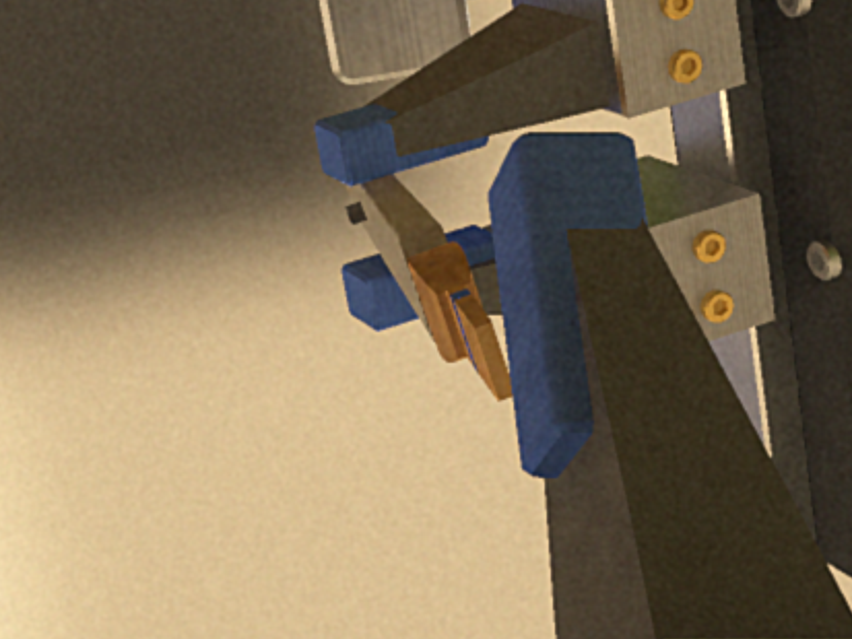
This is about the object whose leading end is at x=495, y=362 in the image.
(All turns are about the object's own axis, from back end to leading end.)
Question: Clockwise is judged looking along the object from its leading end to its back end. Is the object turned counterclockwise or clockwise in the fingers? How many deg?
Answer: 8° counterclockwise
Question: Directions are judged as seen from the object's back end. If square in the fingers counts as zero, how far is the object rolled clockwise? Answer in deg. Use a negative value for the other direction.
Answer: 8
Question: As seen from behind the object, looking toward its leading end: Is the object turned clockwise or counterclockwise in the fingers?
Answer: Clockwise
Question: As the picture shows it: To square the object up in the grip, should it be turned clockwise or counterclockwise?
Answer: Clockwise
